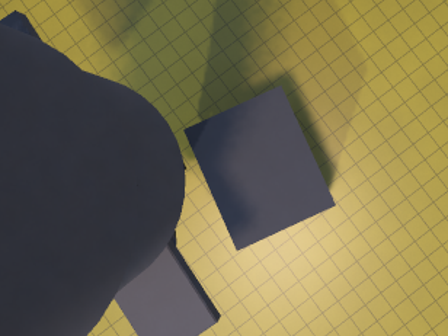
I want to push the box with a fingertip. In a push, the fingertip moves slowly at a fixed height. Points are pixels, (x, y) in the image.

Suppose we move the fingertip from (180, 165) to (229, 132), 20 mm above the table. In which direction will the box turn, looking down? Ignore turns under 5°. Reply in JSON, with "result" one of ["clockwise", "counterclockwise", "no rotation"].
{"result": "clockwise"}

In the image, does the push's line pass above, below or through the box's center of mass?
Above it

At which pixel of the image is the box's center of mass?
(263, 164)

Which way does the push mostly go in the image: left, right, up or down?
right
